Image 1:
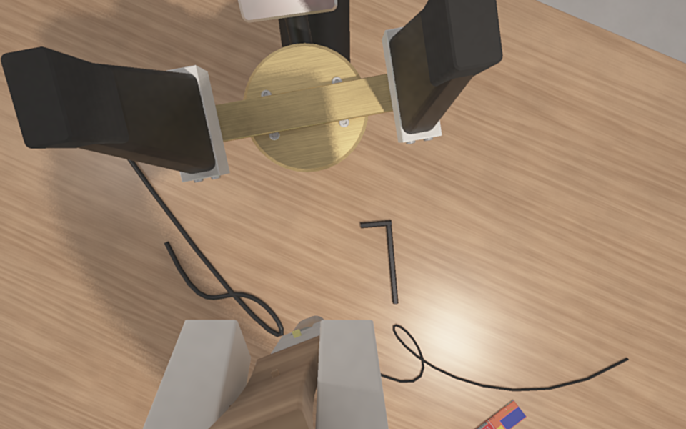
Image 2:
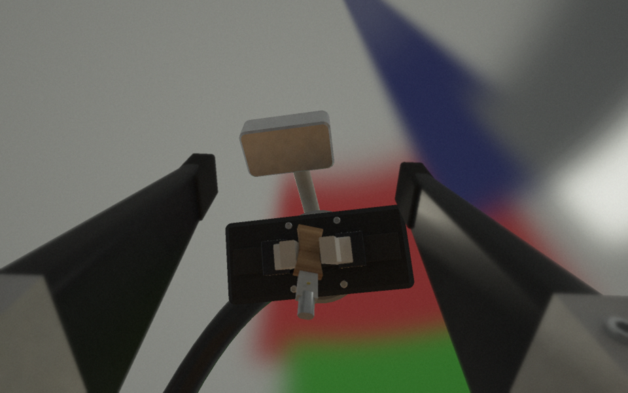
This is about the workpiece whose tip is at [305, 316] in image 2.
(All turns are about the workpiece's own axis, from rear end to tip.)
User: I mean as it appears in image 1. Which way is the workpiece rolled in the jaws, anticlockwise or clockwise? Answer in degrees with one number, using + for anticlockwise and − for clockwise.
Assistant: +21.3
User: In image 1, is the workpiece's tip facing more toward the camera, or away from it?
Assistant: away
